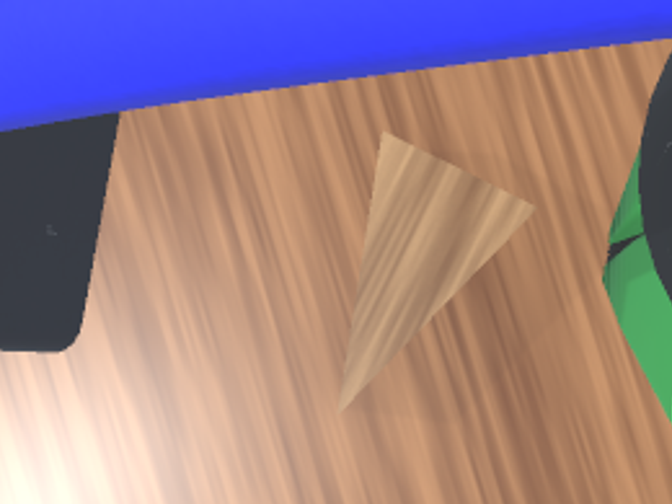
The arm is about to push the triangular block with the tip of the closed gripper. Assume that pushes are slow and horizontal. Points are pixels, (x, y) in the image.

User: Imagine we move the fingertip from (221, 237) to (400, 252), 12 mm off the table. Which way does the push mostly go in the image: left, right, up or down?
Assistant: right

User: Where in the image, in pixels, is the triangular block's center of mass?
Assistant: (417, 254)

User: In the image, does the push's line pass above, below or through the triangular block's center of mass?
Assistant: Through it

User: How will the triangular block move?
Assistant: It slides along with almost no turn.
